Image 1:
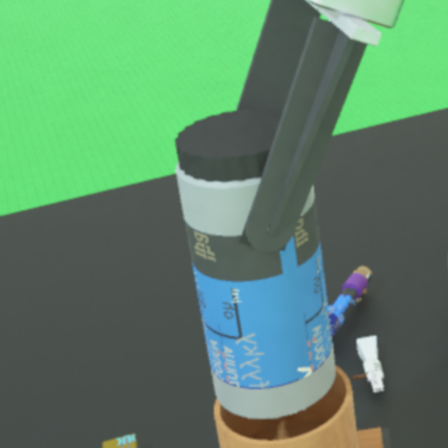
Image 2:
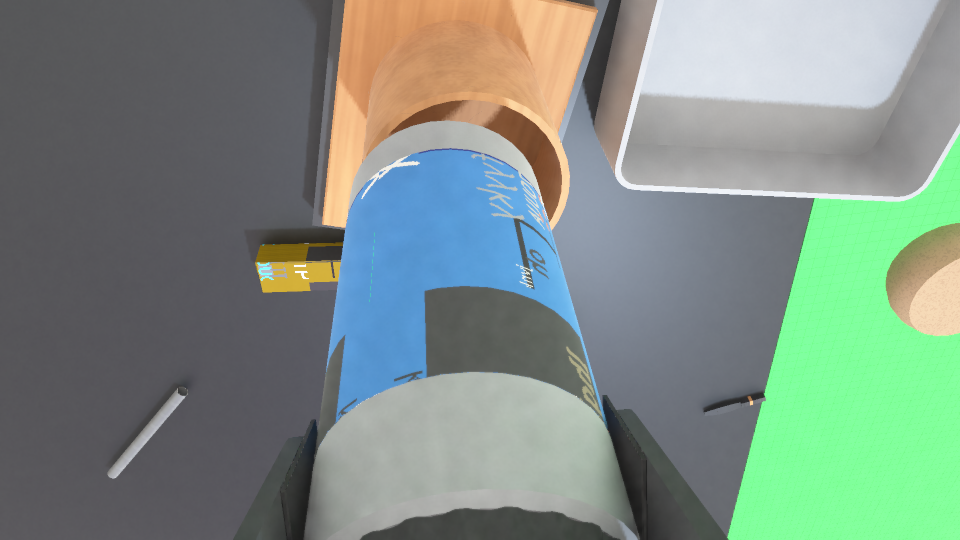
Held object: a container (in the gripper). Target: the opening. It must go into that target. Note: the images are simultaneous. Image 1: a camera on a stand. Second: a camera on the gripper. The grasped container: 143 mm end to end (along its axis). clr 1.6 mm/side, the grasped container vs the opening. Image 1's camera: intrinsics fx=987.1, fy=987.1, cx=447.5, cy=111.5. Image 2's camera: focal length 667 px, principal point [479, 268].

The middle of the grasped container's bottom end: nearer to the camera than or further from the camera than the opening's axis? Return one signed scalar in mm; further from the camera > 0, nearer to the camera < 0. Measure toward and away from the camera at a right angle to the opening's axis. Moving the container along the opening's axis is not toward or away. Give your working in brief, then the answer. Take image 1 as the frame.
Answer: Image 1: leading end at [276, 382], opening at [283, 397]
Image 2: leading end at [445, 204], opening at [465, 191]
Let g be the gap along the axis, d the offset away from image 1's camera, and s the offset to the right in image 1
s ≈ -2.4 mm
In image 1 it looks 8.5 mm out along the axis: 0.8 g + 0.6 d = 8.5
In image 2 it looks -7.3 mm across the axis (right is positive): -0.98 d + 0.22 s = -7.3
Solving: g = 5.4 mm, d = 6.9 mm
Final answer: 6.9
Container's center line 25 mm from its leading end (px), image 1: [270, 342]
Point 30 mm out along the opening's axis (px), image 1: [276, 349]
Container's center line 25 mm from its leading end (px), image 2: [448, 249]
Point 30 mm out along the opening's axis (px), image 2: [472, 243]
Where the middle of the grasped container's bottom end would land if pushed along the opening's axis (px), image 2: [444, 195]
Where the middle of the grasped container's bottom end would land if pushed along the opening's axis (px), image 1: [277, 390]

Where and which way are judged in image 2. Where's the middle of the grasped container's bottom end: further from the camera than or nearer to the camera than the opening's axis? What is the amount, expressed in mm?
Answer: 1.1 mm further

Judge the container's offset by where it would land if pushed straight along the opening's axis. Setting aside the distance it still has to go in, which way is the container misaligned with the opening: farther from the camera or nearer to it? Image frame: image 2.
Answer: Farther
